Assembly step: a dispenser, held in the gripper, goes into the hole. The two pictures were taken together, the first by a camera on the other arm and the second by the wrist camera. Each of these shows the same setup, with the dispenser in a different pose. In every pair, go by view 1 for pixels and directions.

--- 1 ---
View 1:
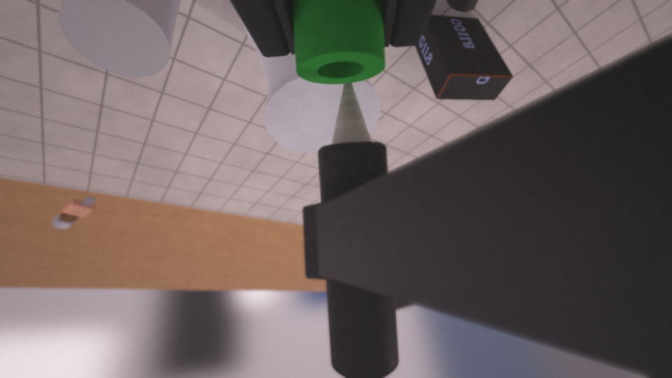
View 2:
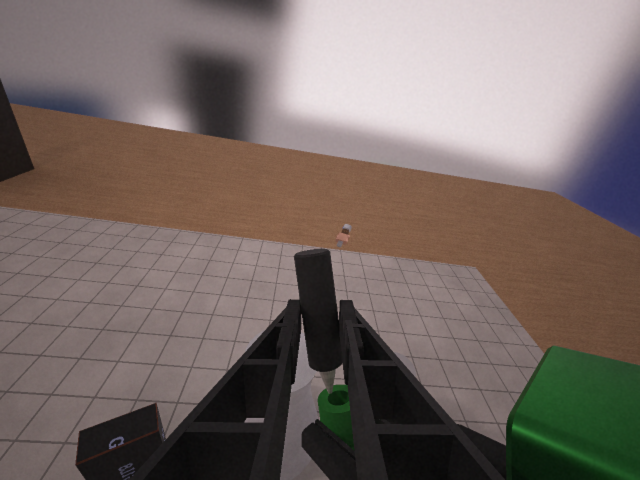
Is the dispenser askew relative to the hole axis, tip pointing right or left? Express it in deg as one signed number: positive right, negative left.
0

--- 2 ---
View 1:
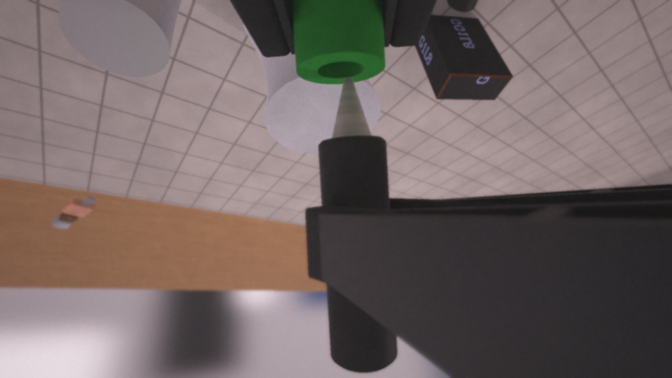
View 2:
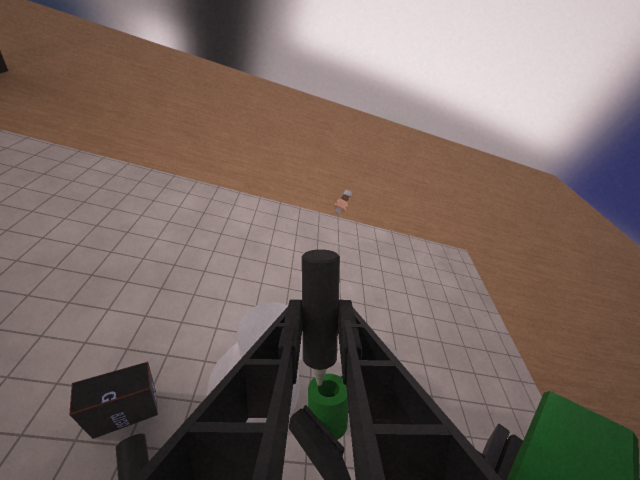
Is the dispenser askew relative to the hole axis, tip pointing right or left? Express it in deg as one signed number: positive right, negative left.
0

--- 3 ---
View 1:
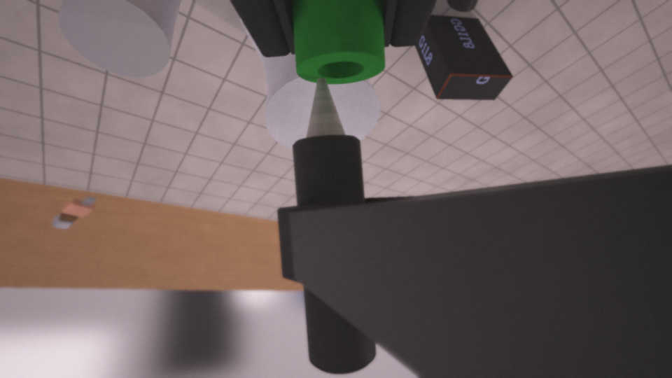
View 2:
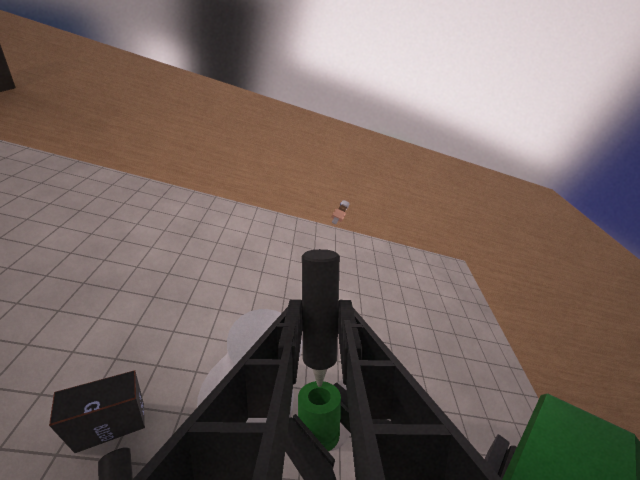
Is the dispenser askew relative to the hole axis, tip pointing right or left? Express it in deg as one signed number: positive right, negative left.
-1

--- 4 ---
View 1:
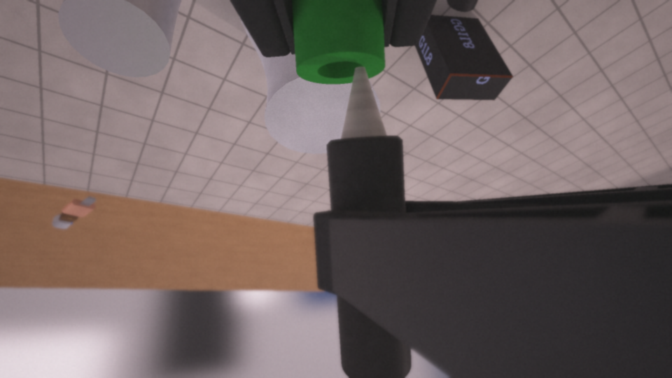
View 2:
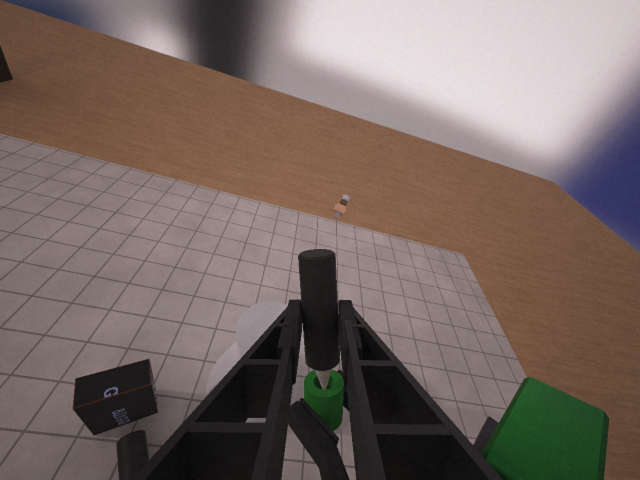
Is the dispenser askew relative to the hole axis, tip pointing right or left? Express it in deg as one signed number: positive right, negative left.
0
